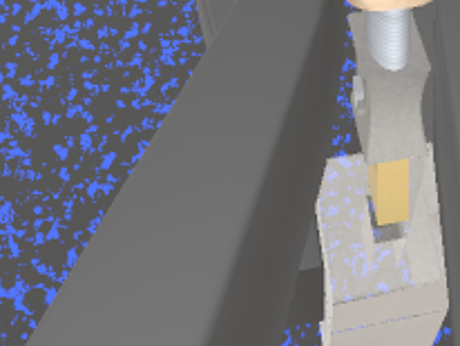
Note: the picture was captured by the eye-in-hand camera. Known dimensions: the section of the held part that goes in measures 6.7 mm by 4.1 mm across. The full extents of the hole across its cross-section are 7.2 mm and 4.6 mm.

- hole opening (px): (386, 216)
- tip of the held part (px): (388, 204)
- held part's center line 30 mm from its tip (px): (387, 33)
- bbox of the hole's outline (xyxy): [366, 190, 406, 243]
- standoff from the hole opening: 10 mm
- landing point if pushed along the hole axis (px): (383, 230)
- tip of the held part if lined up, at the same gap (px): (391, 190)

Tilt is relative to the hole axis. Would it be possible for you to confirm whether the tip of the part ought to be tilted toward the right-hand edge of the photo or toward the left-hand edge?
It ought to be tilted toward the left-hand edge.

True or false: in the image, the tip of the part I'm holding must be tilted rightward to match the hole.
False

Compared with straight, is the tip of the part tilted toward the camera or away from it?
The tip is tilted 19° toward the camera.

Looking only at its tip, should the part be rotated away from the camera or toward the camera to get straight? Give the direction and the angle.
Away from the camera, 19°

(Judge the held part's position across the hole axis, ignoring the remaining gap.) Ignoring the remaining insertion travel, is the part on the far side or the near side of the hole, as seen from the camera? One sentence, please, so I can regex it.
It is on the near side.

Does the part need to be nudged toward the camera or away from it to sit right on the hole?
Away from it

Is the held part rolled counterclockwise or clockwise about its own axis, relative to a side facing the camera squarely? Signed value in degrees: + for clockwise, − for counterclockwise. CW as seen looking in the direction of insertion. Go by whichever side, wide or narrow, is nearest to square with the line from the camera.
-11
